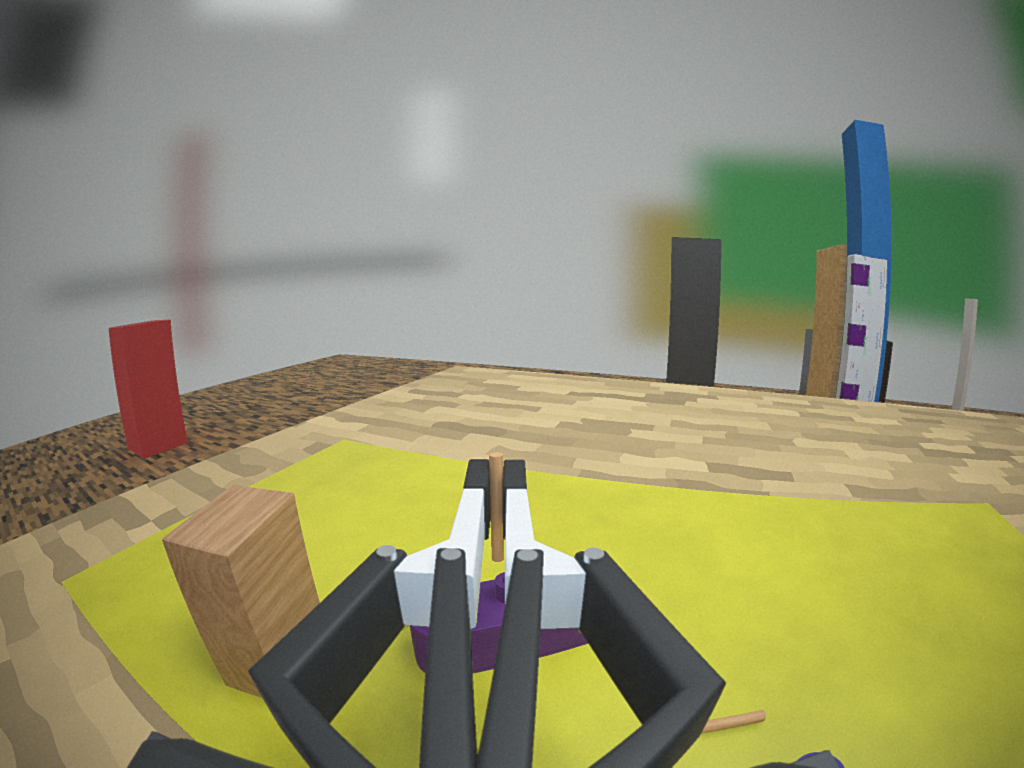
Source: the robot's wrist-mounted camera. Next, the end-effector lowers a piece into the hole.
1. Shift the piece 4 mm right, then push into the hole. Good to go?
Not yet. Tilt the piece's tail end 3 degrees toward the camera, pivoting on its tip. Then make that move, and guide it straight in.
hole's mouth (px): (509, 579)
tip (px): (497, 558)
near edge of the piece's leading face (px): (497, 562)
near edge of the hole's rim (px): (509, 584)
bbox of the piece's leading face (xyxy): [491, 555, 504, 562]
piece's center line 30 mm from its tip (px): (496, 481)
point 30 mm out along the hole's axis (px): (508, 509)
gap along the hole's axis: 10 mm
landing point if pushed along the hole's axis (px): (498, 580)
